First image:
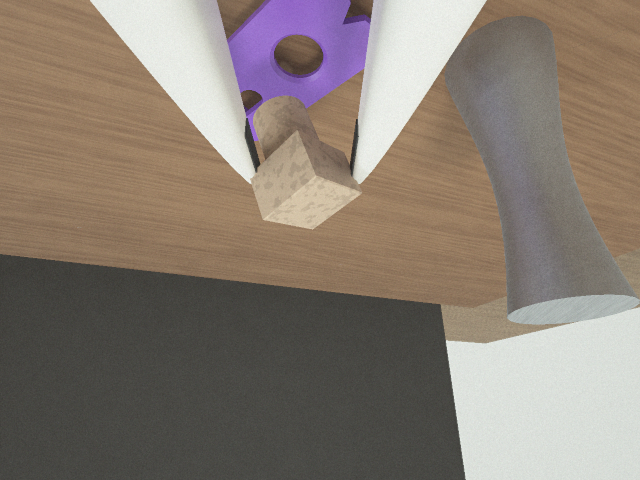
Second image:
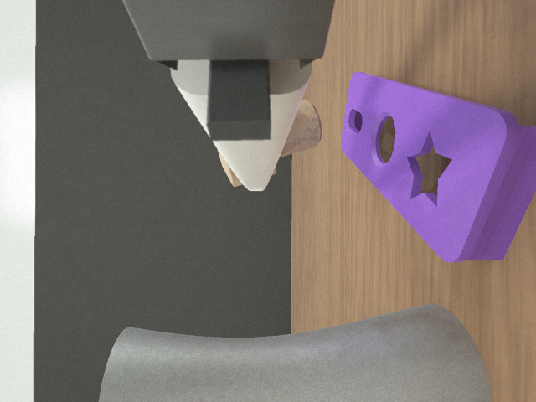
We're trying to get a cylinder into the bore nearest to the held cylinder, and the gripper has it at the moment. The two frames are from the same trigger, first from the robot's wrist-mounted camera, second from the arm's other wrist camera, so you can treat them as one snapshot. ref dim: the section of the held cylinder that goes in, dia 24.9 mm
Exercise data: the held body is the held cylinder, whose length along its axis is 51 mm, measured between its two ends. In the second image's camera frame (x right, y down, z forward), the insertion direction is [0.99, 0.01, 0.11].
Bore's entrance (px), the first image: (298, 60)
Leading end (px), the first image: (278, 114)
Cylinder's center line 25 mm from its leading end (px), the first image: (295, 156)
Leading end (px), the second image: (312, 122)
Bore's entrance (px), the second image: (382, 140)
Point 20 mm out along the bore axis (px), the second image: (346, 139)
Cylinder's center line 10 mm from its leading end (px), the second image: (295, 127)
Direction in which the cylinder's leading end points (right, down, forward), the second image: [0.93, -0.31, 0.20]
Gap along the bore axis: 37.7 mm
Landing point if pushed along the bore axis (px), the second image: (381, 125)
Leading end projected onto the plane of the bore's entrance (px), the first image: (282, 56)

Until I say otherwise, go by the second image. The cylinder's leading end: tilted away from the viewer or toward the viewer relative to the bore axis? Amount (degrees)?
10° away

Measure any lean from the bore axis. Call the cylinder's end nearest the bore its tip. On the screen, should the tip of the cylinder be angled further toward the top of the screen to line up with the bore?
No

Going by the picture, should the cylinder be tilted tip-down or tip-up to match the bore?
tip-down

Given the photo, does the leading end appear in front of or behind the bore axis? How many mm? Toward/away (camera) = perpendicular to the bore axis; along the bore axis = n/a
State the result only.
2.9 mm behind

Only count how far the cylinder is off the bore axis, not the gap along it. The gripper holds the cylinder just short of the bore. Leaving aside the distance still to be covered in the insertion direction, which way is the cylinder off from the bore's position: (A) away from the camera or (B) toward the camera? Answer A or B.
A

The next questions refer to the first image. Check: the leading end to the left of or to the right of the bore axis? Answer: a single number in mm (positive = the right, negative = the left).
-8.3

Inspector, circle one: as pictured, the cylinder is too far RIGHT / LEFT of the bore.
Left

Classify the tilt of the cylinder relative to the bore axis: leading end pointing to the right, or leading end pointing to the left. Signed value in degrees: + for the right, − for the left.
-19

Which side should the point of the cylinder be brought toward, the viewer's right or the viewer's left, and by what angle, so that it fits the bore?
The viewer's right, 19°
